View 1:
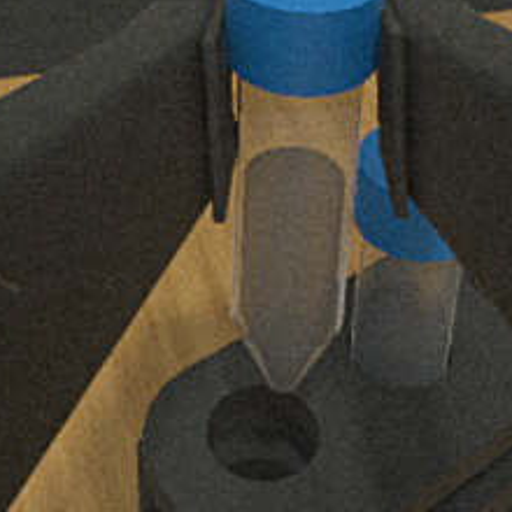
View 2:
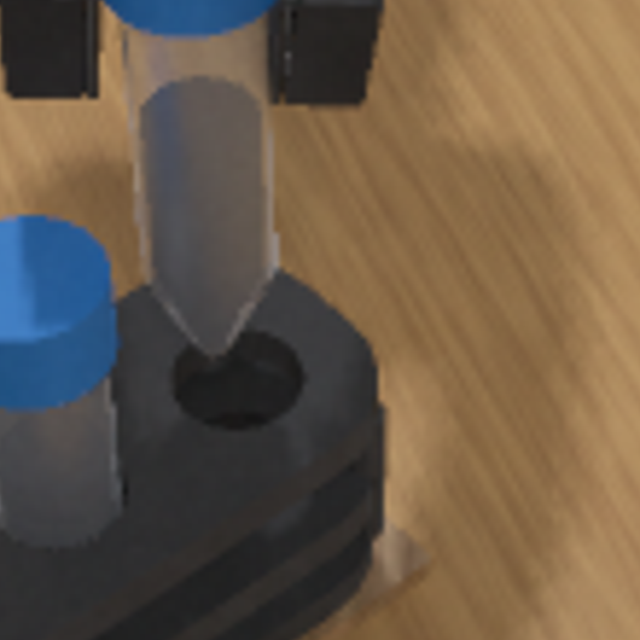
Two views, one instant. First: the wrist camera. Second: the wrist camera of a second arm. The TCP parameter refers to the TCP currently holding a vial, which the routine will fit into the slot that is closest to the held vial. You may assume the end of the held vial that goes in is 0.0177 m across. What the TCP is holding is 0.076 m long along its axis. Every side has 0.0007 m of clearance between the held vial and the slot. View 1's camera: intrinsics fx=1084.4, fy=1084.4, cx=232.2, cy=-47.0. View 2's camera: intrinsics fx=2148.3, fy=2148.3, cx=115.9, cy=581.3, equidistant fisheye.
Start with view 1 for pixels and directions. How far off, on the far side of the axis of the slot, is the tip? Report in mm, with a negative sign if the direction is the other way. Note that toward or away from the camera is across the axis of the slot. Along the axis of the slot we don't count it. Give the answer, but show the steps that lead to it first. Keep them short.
View 1: tip at (282, 382), slot at (262, 431)
View 2: tip at (213, 344), slot at (237, 378)
Let g be the gap along the axis, d the offset away from view 1's camera, and s the offset to the right in view 1
s ≈ 2.9 mm
In view 1 it looks 7.6 mm out along the axis: 0.63 g + 0.77 d - 0.01 s = 7.6
In view 2 it looks 4.7 mm out along the axis: 0.66 g - 0.75 d + 0.05 s = 4.7
Solving: g = 9.4 mm, d = 2.2 mm
Answer: 2.2

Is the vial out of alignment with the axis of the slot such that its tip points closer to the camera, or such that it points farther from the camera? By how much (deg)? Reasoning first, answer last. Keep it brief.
If it were straight, the vial would be seen about 42° from end-on
It's seen about 42° from end-on
Its top leans 42 - 42 = 0°
Answer: 0°

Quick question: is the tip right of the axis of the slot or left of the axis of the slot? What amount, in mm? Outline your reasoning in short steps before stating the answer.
Tip at (282, 382), slot at (262, 431)
Gap along the axis ≈ 9.5 mm
Pushed straight in, it lands at (280, 421)
Its miss has a component of 17.1 px right
Scale that way ≈ 5.97 px/mm
Offset = 17.1 / 5.97 = 2.9 mm
Answer: 2.9 mm right
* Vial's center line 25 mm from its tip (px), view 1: (289, 266)
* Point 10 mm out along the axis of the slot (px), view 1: (264, 389)
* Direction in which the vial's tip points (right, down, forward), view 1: [-0.02, 0.89, 0.45]
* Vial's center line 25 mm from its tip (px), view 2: (205, 215)
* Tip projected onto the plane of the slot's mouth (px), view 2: (216, 389)

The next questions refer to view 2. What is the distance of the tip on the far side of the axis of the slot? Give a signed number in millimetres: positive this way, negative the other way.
-1.9

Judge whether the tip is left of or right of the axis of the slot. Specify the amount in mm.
3.0 mm left

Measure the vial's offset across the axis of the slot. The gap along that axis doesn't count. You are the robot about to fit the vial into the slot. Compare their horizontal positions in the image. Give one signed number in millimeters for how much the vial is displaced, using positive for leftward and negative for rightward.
+3.0 mm
